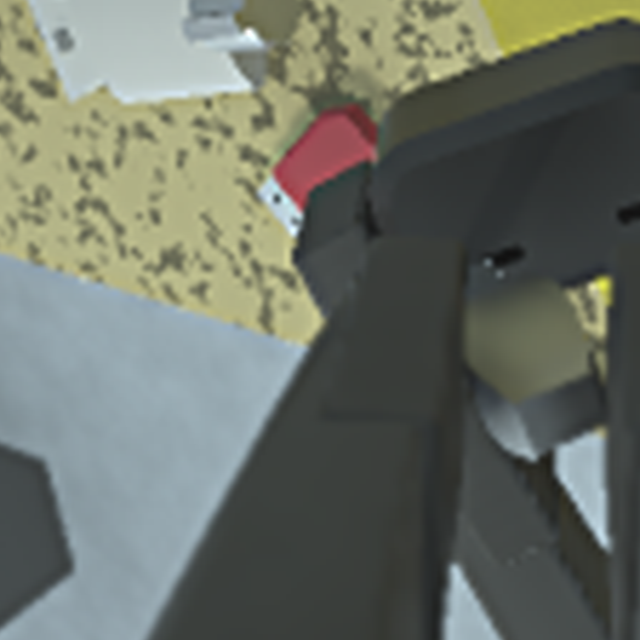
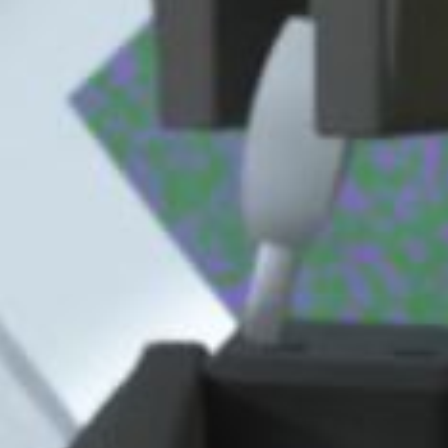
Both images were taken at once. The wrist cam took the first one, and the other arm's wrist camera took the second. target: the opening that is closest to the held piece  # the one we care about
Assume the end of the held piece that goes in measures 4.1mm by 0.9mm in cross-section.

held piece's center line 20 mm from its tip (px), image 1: [522, 352]
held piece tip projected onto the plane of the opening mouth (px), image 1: [469, 268]

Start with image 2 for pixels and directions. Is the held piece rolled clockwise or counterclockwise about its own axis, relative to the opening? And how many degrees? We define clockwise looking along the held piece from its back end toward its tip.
Unclear from this view: probably between 22 degrees clockwise and 8 degrees counterclockwise. I'd look again from closer, or from another side.

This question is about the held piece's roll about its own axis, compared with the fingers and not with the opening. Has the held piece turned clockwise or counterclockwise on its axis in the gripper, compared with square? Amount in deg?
Unclear from this view: probably between 6 degrees clockwise and 24 degrees counterclockwise. I'd look again from closer, or from another side.
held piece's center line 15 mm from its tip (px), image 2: [290, 202]
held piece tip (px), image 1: [469, 271]
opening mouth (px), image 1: [498, 260]
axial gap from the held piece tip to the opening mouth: 0.5 mm
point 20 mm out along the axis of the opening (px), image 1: [500, 359]
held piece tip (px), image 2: [262, 341]

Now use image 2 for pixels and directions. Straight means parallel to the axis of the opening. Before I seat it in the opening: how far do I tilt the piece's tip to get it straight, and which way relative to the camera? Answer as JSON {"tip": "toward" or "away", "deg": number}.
{"tip": "toward", "deg": 3}

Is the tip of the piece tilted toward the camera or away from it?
away
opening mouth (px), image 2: [286, 347]
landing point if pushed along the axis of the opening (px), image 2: [262, 346]
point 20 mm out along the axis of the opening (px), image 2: [282, 153]

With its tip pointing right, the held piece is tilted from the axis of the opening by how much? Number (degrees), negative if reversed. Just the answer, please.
-12

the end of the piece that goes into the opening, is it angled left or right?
left

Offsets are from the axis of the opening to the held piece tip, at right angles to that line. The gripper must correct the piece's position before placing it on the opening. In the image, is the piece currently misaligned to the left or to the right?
To the left

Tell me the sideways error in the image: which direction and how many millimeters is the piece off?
Left, 2.5 mm
